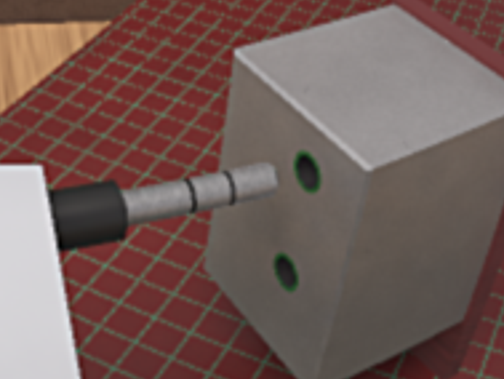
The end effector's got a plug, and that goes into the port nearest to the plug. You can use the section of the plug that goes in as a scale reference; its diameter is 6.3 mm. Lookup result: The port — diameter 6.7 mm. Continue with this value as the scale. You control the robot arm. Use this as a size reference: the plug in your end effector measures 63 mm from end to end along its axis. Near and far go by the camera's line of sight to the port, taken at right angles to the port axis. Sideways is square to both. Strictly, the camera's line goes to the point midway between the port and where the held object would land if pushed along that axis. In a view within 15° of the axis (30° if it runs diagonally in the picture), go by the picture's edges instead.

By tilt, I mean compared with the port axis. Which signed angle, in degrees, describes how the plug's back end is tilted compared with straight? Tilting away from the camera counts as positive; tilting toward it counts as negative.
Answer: +6°

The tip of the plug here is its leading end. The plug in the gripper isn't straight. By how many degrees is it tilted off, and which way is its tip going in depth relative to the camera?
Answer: 6°, tip toward the camera

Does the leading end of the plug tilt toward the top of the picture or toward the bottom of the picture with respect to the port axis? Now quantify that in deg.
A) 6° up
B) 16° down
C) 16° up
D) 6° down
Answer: D
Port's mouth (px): [307, 172]
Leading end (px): [273, 178]

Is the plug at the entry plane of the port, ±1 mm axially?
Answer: No
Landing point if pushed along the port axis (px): [304, 167]
